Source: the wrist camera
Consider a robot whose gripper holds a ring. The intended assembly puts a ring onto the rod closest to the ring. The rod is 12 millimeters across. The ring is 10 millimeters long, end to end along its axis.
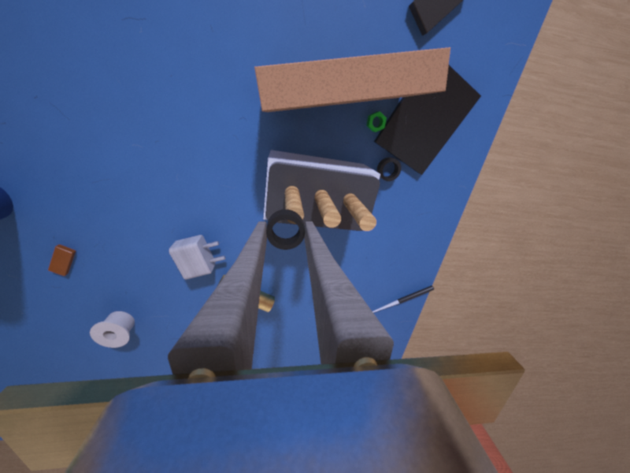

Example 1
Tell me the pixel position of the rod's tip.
(294, 215)

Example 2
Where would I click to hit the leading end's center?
(285, 226)

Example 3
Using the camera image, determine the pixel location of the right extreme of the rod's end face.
(303, 214)

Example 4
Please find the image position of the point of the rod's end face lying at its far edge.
(295, 223)

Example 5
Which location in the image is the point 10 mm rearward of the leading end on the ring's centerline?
(285, 232)

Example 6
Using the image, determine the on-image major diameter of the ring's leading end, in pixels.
37 px

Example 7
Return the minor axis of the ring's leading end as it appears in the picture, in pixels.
33 px

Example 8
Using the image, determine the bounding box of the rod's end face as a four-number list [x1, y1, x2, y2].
[285, 206, 303, 223]

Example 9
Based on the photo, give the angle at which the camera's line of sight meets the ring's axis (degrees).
23°

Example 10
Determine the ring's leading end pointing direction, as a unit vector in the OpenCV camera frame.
[-0.11, -0.43, 0.90]

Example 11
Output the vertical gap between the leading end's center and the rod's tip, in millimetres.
5 mm

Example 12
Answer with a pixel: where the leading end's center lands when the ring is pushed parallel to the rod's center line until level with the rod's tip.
(285, 223)

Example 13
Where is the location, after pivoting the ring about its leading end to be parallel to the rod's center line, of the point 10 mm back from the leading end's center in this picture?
(285, 232)

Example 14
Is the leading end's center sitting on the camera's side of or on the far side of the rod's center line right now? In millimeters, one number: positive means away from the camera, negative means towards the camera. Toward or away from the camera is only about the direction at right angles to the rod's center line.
5

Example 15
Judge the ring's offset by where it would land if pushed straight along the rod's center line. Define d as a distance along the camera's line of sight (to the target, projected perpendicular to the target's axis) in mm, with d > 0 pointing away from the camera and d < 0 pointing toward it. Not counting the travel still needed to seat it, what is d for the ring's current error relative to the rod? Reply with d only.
5

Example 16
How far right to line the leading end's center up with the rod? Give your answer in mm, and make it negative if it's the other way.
6

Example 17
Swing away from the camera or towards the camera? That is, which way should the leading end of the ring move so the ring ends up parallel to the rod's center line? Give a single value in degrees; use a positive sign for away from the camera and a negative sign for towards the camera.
-1

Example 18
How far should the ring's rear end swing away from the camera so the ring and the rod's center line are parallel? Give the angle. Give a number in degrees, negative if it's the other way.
1
